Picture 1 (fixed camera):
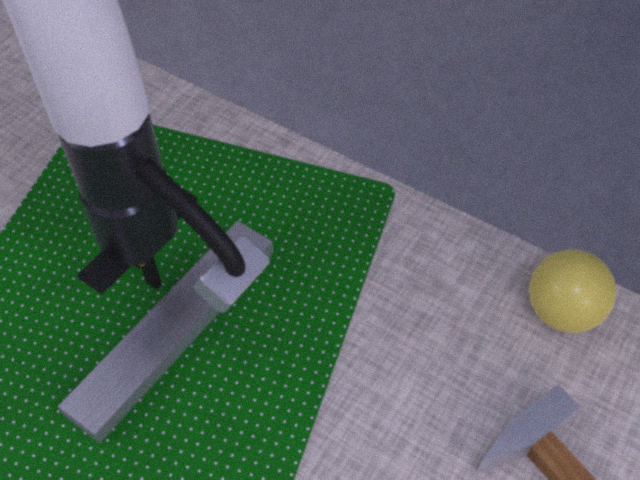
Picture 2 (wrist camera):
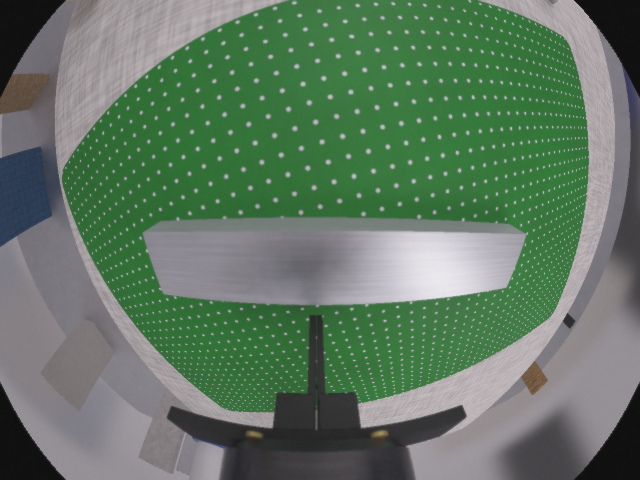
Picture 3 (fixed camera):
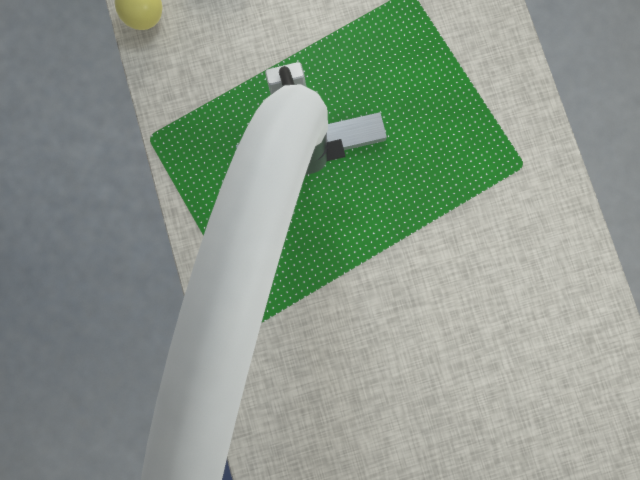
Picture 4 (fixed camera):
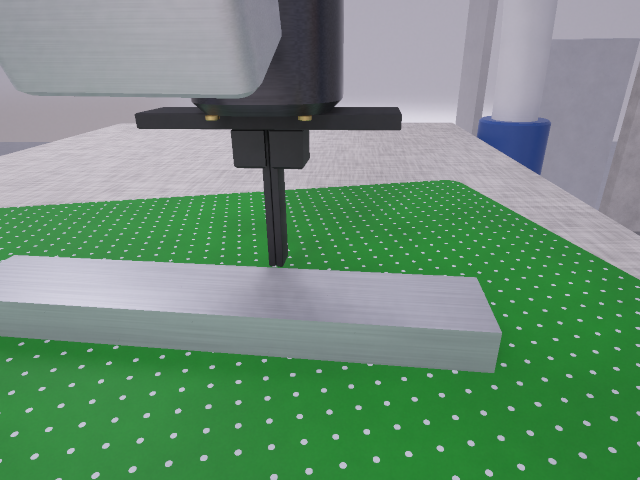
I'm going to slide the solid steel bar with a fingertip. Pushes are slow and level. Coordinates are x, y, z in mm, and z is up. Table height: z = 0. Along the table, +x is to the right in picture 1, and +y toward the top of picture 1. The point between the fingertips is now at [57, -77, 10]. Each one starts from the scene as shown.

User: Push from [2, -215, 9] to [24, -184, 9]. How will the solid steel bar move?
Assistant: It slides along with almost no turn.

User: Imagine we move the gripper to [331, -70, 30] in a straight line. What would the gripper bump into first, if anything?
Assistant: The solid steel bar

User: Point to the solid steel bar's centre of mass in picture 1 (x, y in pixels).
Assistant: [173, 323]

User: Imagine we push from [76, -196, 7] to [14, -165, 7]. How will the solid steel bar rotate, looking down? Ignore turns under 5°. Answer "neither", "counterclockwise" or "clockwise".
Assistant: clockwise

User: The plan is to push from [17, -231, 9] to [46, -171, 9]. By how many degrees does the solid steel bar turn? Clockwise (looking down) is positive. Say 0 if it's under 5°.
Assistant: 0

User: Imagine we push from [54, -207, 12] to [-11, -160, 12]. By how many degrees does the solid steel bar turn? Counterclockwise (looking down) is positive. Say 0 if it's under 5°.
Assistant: -28

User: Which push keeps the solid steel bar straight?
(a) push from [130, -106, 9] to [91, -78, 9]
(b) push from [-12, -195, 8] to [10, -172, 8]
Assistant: (b)

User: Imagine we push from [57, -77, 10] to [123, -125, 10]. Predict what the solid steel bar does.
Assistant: It slides, and turns clockwise by about 40° (seen from above).

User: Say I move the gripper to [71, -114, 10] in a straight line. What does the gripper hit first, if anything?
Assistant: The solid steel bar

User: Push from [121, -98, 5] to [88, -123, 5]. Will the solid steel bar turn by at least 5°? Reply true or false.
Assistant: false

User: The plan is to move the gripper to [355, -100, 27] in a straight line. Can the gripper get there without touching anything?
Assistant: No

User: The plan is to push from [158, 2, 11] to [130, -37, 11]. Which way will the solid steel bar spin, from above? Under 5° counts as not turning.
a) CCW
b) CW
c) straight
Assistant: c
